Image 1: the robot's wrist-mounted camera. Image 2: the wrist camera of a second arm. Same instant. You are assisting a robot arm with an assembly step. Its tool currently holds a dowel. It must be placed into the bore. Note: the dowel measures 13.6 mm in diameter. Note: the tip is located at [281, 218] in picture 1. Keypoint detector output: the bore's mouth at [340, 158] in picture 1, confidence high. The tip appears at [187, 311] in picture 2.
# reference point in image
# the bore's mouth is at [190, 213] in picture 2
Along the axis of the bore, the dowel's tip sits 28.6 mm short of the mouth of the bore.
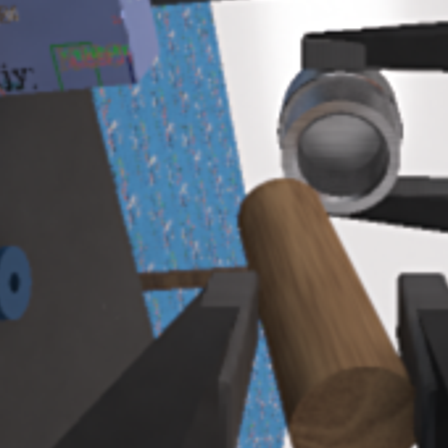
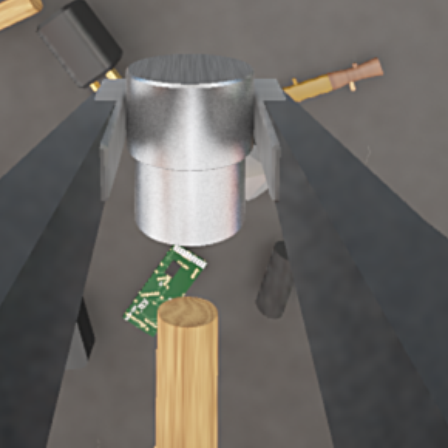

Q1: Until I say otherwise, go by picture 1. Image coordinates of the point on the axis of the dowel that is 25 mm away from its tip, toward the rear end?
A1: [309, 295]

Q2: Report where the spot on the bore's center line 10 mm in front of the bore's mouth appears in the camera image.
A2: [341, 178]

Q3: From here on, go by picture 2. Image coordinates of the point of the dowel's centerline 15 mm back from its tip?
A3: [187, 382]

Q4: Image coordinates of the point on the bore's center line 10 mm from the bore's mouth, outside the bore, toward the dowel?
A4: [190, 259]

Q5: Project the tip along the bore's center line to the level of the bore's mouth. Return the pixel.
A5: [187, 190]

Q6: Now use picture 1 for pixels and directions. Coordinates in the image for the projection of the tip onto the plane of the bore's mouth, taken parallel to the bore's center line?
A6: [289, 155]

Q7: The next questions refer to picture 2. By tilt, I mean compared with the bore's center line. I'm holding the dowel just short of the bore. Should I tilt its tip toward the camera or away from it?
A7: Toward the camera.

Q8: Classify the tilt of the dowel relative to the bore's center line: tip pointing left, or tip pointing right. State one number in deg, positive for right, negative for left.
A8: +1

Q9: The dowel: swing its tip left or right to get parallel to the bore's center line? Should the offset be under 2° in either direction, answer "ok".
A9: ok

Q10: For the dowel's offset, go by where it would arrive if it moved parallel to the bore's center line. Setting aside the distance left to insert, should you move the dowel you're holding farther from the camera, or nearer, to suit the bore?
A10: Nearer

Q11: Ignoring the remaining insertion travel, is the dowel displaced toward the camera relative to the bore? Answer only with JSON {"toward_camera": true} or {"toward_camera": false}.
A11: {"toward_camera": false}

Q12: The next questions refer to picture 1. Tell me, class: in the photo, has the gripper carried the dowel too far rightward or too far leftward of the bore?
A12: It has carried it too far leftward.

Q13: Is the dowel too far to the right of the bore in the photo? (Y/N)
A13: N

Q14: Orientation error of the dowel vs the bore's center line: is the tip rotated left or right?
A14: Left
